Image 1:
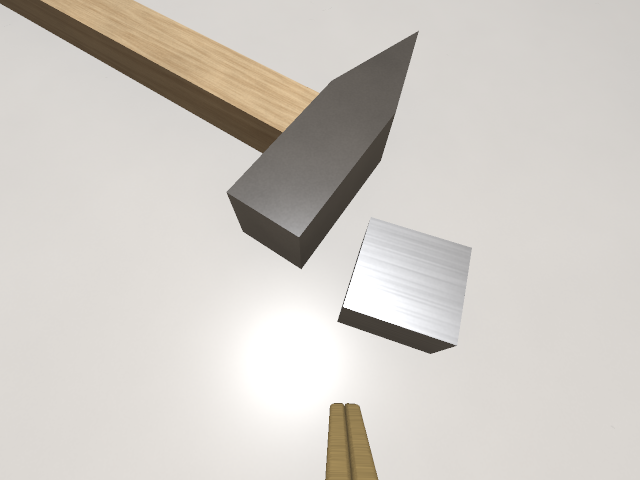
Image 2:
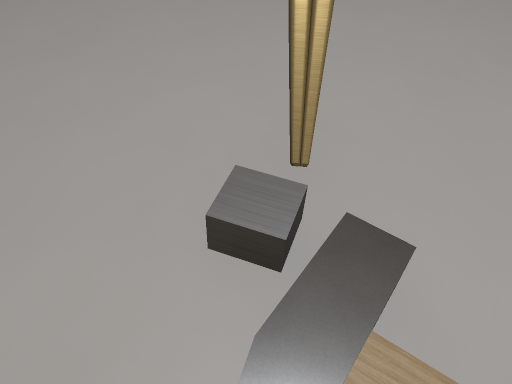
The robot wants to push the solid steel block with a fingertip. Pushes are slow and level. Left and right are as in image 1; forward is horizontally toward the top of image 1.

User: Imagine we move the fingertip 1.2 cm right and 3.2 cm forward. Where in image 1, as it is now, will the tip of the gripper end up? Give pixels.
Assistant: [376, 307]

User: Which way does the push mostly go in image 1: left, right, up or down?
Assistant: up

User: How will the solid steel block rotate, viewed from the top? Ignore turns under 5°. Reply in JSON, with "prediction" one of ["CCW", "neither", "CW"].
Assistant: {"prediction": "CW"}
